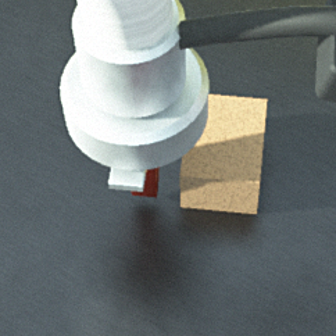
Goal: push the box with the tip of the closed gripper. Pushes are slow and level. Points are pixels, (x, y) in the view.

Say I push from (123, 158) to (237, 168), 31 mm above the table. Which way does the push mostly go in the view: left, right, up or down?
right

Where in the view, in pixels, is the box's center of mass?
(223, 153)

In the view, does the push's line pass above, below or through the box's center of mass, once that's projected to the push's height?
Below it

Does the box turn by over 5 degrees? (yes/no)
yes
